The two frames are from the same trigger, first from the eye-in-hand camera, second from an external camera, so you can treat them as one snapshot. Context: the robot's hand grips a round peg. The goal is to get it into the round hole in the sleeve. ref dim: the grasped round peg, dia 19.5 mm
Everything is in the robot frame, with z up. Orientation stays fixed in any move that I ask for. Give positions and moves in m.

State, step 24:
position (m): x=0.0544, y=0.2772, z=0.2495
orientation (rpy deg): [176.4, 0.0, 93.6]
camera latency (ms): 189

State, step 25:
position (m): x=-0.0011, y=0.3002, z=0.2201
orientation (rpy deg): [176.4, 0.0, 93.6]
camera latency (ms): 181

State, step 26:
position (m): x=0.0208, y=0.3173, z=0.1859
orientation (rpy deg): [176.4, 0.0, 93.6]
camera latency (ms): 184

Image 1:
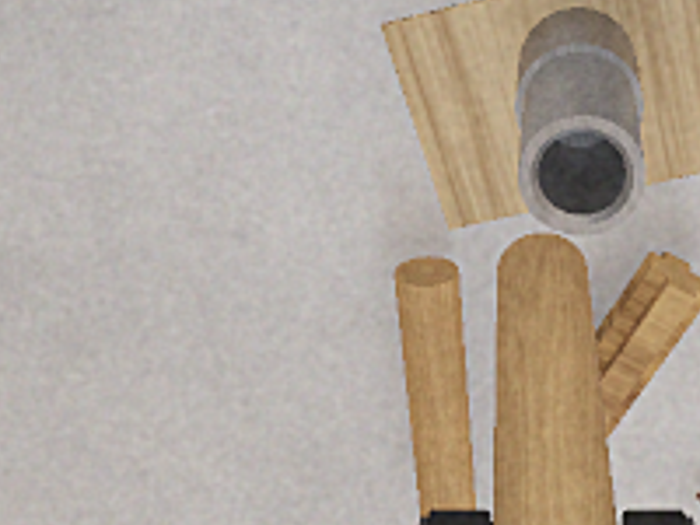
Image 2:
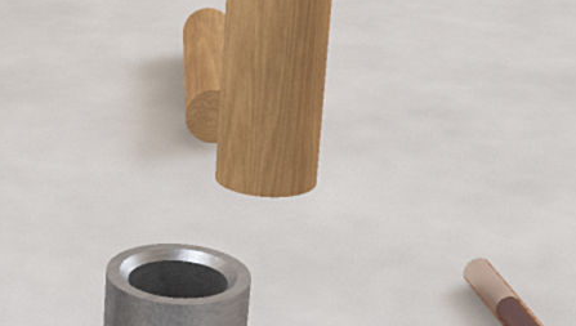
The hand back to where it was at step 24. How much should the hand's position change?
x=0.0336, y=-0.0401, z=0.0636
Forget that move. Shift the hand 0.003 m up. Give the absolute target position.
x=0.0208, y=0.3173, z=0.1889
